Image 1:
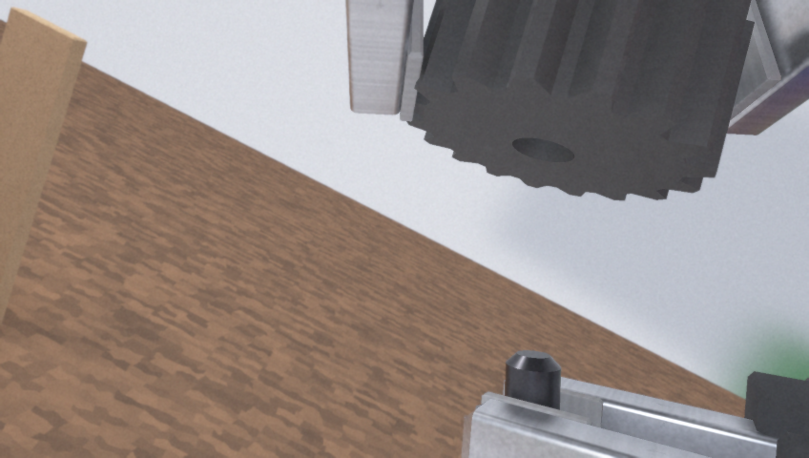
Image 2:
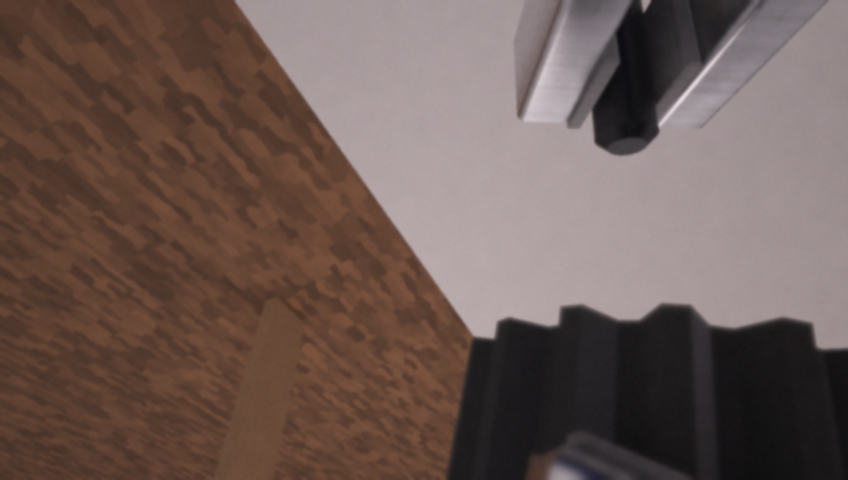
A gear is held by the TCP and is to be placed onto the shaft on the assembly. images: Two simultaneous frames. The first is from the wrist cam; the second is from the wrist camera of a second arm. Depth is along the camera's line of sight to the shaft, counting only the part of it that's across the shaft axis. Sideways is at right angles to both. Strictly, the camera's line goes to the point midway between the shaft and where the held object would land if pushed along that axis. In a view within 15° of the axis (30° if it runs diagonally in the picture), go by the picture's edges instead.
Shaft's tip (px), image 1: [533, 354]
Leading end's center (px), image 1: [542, 150]
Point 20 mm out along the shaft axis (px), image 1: [537, 233]
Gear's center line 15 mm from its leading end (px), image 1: [567, 67]
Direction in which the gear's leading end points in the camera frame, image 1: [-0.31, 0.95, -0.10]
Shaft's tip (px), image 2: [627, 147]
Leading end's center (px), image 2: [665, 389]
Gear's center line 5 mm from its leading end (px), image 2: [666, 431]
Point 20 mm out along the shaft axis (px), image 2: [642, 281]
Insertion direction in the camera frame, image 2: [0.03, -0.95, 0.31]
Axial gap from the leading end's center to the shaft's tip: 33.7 mm
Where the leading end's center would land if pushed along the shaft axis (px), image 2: [637, 144]
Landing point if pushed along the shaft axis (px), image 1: [536, 356]

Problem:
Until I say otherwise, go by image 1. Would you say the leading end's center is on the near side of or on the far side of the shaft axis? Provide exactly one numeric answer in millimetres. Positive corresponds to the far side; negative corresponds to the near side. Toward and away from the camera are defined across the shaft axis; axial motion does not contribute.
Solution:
-1.3

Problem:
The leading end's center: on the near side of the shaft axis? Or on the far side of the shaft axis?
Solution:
Near side

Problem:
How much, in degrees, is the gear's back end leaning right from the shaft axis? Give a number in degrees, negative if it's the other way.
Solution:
14

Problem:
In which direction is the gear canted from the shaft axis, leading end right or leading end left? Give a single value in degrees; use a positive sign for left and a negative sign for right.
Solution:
14

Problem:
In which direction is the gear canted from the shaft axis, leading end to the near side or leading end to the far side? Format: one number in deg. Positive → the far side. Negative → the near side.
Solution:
-9

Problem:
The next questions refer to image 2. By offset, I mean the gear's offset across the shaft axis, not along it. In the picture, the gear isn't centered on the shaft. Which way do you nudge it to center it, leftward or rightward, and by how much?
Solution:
Leftward, 1.4 mm
